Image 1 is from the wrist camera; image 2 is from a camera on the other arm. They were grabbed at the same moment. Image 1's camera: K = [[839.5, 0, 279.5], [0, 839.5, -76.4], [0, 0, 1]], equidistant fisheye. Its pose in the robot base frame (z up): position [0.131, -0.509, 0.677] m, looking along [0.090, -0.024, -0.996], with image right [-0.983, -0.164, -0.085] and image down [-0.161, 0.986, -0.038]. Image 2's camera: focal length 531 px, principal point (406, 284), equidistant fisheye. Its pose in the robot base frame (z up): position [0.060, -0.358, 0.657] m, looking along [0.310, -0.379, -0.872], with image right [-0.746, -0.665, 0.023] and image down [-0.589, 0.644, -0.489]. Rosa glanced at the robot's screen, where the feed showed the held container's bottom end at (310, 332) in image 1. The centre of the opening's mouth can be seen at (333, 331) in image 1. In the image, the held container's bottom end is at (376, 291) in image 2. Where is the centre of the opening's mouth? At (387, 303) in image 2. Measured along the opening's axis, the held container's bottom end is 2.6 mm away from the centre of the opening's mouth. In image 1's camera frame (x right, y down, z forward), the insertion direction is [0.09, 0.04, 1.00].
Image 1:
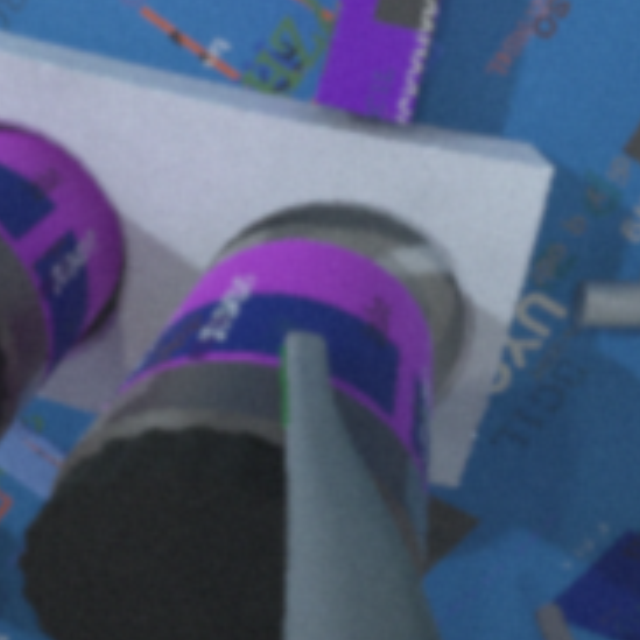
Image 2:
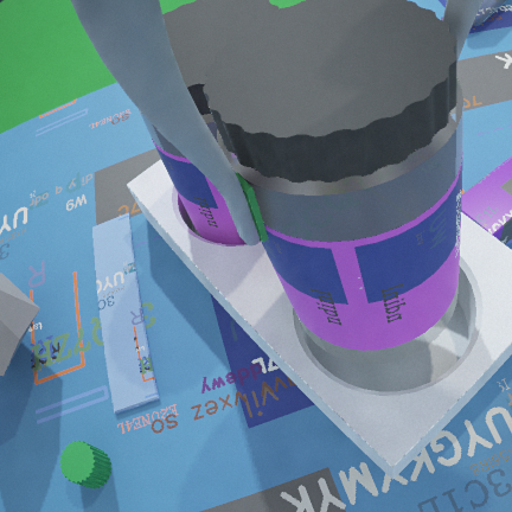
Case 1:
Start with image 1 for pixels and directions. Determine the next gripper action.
Swing the held container's rear end 5° right, pivoting on its leading end. Shift the held container 5.3 mm right. Then push it straight in.
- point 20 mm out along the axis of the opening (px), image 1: (331, 370)
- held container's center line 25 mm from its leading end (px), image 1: (293, 383)
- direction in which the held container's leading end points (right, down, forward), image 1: [0.18, 0.03, 0.98]
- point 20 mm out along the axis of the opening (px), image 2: (387, 275)
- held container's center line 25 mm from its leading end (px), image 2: (367, 250)
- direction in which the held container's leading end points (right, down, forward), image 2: [0.06, 0.52, 0.85]
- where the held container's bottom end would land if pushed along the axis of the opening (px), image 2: (376, 295)
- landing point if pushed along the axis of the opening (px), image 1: (311, 328)

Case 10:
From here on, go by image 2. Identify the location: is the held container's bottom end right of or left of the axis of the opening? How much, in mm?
left, 3.8 mm

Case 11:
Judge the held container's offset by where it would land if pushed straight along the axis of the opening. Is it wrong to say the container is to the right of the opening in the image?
Yes
